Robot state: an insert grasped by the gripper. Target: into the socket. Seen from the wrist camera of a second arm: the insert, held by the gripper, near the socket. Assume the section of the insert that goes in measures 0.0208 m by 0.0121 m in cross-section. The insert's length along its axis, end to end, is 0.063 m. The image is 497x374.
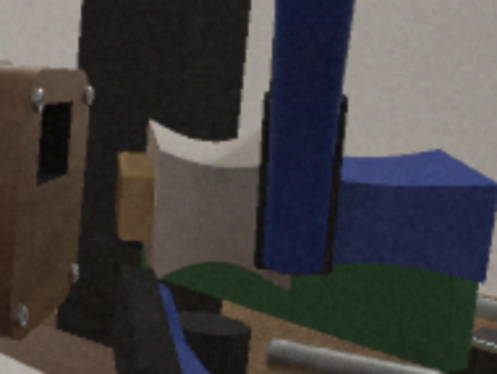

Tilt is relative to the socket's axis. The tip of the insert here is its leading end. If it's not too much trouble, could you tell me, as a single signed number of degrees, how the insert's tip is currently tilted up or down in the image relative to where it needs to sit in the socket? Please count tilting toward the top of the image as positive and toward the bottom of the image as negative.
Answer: -3.2°
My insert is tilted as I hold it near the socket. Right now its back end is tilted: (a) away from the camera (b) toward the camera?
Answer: a
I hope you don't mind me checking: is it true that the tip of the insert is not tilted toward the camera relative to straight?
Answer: No
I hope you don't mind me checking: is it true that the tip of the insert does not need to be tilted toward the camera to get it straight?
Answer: Yes
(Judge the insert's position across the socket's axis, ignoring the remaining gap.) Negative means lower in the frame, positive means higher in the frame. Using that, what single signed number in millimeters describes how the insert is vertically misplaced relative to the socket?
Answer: -8.8 mm
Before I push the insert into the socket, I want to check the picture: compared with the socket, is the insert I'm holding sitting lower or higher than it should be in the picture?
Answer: lower
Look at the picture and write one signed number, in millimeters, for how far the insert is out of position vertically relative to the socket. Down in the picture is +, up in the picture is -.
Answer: +8.8 mm
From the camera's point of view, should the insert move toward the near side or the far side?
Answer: Toward the near side.
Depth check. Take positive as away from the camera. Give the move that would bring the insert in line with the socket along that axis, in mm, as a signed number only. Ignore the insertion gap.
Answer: -4.7
